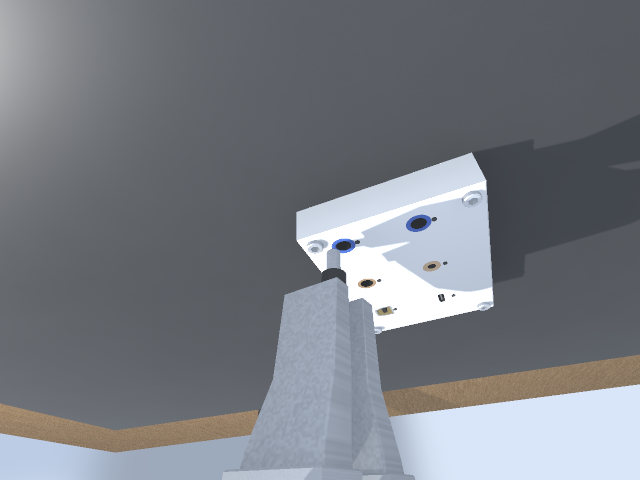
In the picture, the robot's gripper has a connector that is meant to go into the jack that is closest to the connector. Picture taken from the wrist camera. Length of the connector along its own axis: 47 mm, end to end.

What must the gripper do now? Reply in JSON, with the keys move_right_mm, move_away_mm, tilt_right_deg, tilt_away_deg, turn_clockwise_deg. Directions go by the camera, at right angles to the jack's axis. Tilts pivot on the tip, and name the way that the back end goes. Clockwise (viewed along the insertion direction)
{"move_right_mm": 4.2, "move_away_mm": -0.2, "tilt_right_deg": 4, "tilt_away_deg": -2, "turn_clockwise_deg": 0}
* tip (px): [333, 251]
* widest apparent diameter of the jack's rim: 15 px
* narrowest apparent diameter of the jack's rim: 9 px
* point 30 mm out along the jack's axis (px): [350, 312]
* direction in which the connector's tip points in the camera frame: [0.00, -0.80, 0.59]
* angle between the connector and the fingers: 0 degrees
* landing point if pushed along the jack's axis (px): [333, 247]
